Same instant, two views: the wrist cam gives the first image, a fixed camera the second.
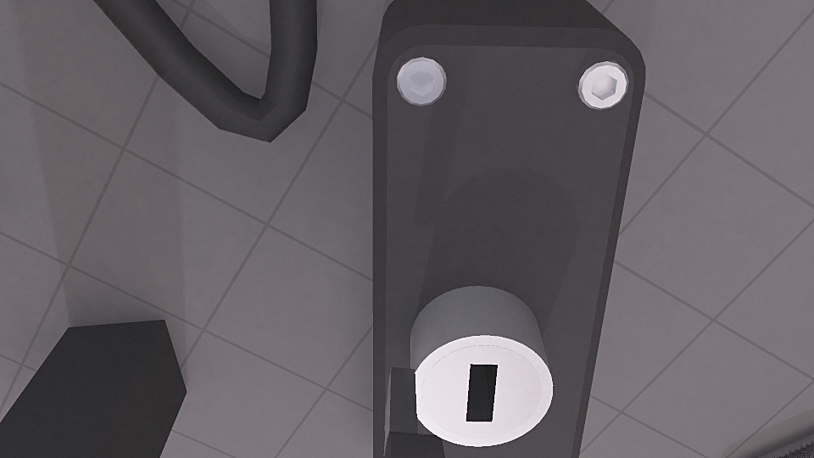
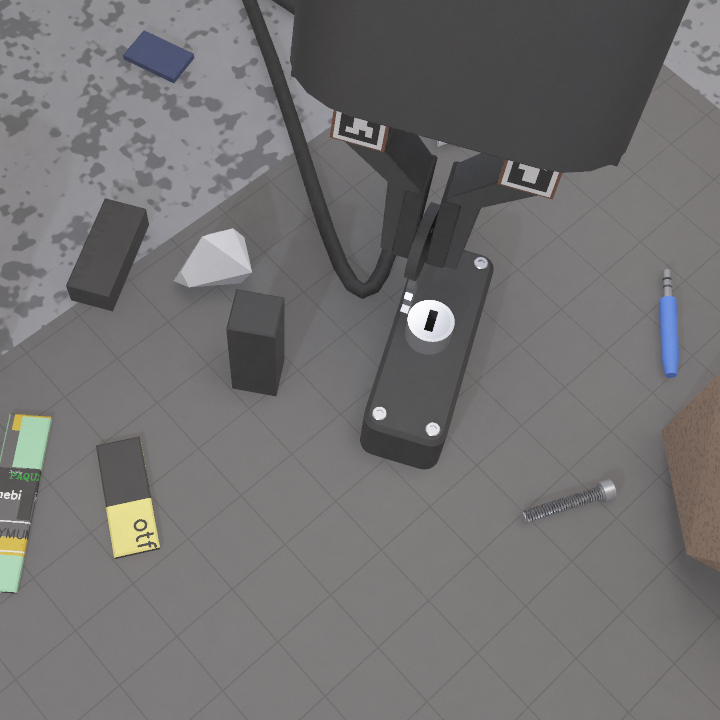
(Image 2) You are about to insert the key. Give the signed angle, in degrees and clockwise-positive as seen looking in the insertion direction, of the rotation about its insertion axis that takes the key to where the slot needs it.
-5°
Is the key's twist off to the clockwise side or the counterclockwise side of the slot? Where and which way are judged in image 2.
clockwise
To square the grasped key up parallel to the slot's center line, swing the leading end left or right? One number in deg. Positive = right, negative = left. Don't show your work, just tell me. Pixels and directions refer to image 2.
2
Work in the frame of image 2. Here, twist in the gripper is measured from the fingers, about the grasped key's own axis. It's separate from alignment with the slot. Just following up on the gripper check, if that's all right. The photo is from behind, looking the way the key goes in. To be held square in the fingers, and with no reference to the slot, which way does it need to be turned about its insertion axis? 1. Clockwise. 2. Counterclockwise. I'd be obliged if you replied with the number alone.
2
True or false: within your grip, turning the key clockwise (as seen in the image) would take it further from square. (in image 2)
True
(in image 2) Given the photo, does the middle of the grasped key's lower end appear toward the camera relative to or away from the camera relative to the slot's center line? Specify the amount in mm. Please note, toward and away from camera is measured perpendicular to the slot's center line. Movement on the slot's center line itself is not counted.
away, 1.6 mm
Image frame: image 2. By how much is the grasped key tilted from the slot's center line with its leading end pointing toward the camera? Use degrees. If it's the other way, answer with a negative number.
13
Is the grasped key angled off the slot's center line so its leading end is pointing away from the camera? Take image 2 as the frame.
no
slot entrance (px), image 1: [481, 393]
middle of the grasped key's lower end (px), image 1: [399, 388]
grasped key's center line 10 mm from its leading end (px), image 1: [399, 433]
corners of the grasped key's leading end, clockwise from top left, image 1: [389, 378], [411, 380], [409, 399], [387, 397]
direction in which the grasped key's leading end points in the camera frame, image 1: [-0.01, -0.26, 0.96]
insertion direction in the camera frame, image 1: [0.01, -0.47, 0.88]
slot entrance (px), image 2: [431, 320]
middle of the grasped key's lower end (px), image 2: [405, 310]
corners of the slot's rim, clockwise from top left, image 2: [430, 309], [438, 311], [432, 332], [423, 329]
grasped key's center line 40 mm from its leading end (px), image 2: [425, 233]
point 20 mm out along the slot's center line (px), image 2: [438, 293]
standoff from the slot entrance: 0.5 mm
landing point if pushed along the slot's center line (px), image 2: [405, 310]
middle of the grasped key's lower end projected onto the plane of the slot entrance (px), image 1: [399, 385]
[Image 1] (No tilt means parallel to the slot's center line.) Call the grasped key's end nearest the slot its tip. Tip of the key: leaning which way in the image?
Left
